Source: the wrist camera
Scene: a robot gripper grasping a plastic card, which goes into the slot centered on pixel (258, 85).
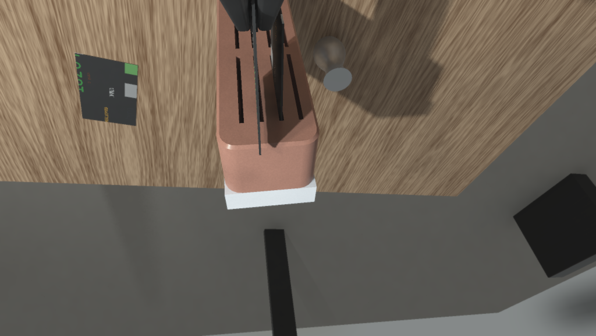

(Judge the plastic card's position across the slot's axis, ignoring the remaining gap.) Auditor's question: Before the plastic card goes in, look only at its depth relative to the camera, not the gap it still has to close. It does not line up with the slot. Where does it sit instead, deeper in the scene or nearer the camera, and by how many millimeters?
Nearer the camera, 24.8 mm

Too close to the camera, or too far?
Too close.

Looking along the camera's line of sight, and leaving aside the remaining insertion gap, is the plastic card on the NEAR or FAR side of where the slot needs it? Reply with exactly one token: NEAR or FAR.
NEAR

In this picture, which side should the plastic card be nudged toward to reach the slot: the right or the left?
It should be nudged toward the right.
